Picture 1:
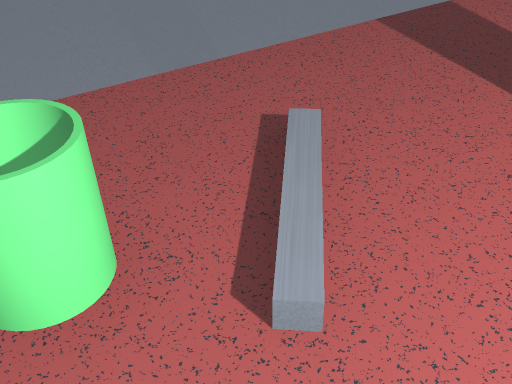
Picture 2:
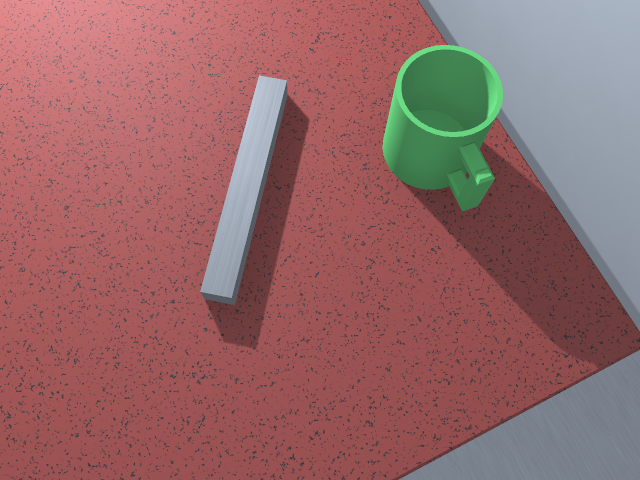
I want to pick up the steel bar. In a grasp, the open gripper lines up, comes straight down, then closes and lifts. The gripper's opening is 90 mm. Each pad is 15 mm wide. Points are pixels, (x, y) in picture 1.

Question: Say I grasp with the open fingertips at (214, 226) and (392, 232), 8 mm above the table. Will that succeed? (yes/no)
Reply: yes
